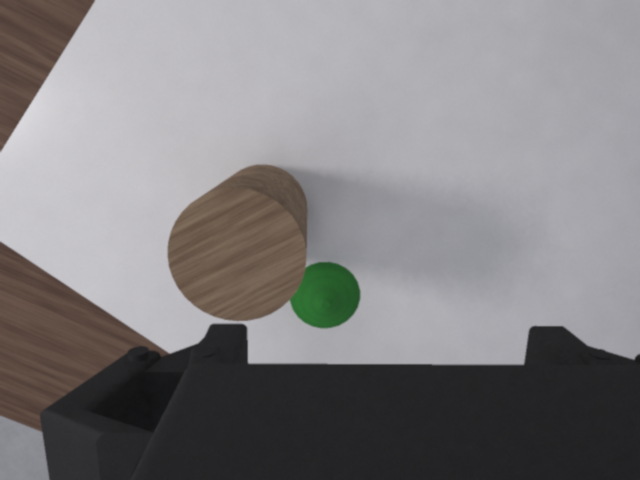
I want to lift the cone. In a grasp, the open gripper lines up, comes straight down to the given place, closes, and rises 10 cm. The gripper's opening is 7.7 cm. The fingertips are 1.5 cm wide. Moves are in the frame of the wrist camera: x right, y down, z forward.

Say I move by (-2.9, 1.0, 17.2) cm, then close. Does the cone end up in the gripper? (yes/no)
no

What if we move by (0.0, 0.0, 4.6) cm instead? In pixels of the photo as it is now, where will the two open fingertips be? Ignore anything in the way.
(267, 323) and (470, 324)

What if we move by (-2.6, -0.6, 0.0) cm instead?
(153, 330) and (431, 331)

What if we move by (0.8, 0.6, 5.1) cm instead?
(288, 336) and (485, 337)
